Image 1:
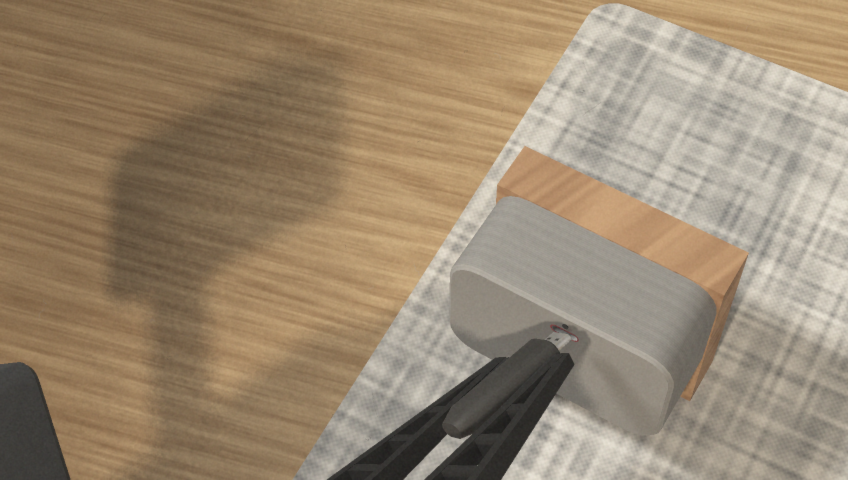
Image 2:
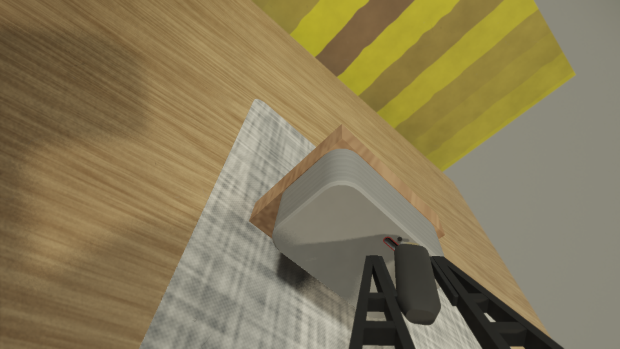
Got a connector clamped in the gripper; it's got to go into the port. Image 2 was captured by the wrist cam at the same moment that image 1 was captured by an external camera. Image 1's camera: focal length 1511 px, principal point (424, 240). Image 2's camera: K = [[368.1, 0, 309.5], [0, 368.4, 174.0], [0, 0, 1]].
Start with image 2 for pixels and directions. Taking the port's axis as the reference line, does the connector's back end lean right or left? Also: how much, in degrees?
left, 3°
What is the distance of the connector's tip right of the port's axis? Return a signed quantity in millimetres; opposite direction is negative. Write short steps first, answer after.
Tip at (409, 244), port at (391, 244)
Gap along the axis ≈ 5.2 mm
Pushed straight in, it lands at (407, 236)
Its miss has a component of 17.1 px right
Scale that way ≈ 2.39 px/mm
Offset = 17.1 / 2.39 = 7.2 mm
So: 7.2
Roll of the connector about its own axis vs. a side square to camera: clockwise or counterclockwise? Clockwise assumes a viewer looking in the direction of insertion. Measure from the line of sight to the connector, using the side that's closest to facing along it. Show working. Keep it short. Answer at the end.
Across its tip, its midline runs from (399, 243) to (420, 246)
Square to the camera, that would run from (399, 245) to (420, 243)
So it's rolled about 15° clockwise
So: clockwise
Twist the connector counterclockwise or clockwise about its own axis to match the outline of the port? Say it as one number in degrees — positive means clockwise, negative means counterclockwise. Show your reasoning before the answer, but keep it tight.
Across its tip, its midline runs from (399, 243) to (420, 246)
Matched to the port, that would run from (403, 237) to (416, 251)
So it's rolled about 42° counterclockwise
So: 42
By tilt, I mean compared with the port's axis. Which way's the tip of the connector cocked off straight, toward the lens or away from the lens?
Away
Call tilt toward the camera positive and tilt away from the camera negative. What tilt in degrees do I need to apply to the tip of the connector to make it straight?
+14°
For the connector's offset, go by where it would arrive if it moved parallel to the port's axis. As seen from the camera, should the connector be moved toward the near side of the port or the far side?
far
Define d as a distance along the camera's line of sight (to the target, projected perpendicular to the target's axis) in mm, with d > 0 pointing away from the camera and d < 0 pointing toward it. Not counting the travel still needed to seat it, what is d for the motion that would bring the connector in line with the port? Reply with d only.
2.5
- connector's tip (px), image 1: (562, 336)
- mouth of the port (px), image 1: (564, 333)
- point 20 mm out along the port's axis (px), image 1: (531, 384)
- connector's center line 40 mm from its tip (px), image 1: (467, 417)
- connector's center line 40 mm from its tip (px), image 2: (418, 304)
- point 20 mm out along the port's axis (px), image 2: (398, 278)
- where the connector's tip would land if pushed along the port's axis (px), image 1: (570, 322)
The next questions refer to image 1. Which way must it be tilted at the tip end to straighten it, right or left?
left
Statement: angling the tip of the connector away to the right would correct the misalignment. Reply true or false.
false
